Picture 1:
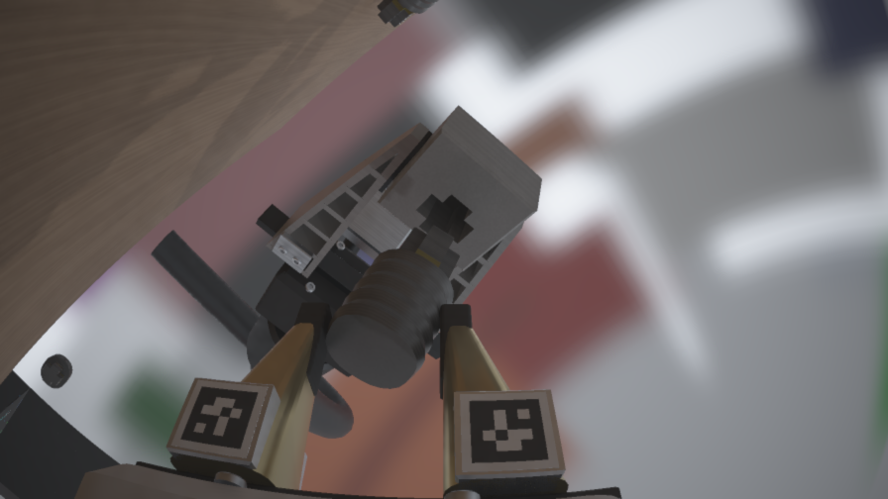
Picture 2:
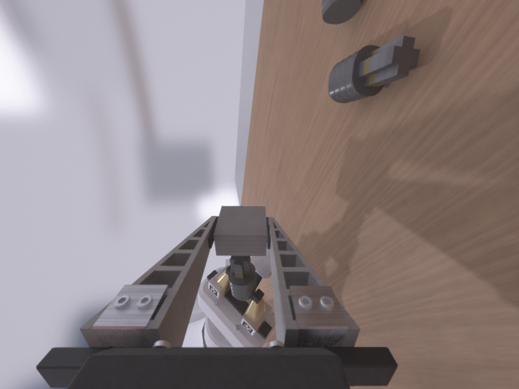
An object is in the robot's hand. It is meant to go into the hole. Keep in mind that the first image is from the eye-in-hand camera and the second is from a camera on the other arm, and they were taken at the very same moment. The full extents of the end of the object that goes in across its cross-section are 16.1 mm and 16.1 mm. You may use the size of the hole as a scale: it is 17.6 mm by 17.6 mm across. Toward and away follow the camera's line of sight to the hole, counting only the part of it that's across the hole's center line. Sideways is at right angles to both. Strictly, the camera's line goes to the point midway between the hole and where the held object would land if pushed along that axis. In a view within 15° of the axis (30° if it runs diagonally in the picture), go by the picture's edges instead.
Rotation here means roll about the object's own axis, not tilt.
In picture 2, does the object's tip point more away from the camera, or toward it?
Toward

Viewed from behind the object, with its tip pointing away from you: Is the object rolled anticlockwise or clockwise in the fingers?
Clockwise
